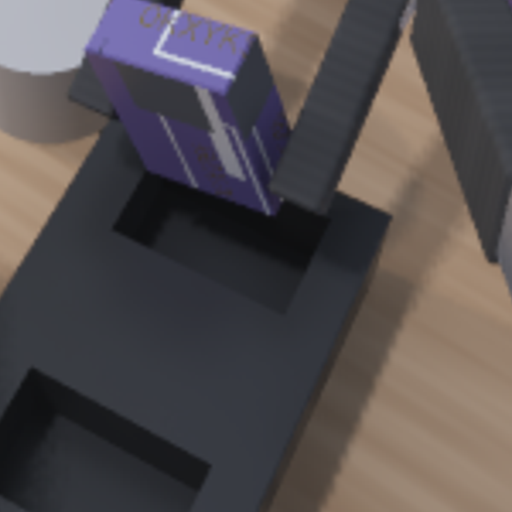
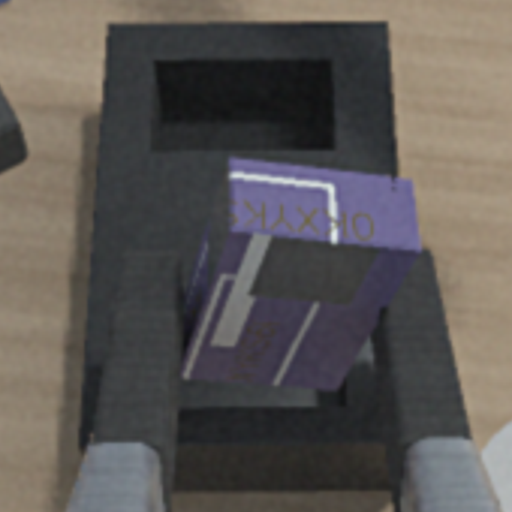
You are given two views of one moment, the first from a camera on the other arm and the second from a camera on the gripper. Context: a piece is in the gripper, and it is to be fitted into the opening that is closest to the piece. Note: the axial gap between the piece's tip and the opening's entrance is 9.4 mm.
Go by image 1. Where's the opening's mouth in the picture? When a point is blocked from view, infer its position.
(220, 224)
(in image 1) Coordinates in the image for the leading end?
(224, 166)
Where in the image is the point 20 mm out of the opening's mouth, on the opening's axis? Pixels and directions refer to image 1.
(226, 161)
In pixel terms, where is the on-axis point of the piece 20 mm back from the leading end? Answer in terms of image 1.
(193, 97)
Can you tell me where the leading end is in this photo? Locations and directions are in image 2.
(256, 352)
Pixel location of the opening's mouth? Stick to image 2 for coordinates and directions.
(242, 348)
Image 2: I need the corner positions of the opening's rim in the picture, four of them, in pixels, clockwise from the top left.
(143, 293), (342, 291), (347, 406), (138, 407)
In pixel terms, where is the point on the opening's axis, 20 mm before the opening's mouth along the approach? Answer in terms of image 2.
(239, 288)
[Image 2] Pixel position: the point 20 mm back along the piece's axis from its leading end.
(293, 273)
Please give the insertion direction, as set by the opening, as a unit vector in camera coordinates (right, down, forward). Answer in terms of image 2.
[-0.01, 0.47, 0.88]
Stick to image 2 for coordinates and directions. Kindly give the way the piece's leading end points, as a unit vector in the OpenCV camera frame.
[-0.23, 0.56, 0.80]
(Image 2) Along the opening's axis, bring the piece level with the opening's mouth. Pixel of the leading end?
(257, 378)
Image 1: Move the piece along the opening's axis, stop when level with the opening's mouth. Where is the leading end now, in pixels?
(221, 195)
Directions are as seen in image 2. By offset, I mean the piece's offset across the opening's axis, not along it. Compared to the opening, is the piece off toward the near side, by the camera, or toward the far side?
Toward the near side, 4 mm.
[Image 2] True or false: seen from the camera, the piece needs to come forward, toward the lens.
False
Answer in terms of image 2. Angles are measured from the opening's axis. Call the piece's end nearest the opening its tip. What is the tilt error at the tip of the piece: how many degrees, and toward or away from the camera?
6° toward the camera
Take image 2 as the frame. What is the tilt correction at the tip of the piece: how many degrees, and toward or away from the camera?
6° away from the camera
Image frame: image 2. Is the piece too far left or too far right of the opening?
right
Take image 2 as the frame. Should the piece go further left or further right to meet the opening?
left
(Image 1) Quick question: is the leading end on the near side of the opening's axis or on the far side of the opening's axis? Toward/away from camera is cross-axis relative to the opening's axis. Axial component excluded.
far side
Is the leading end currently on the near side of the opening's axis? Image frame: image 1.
no
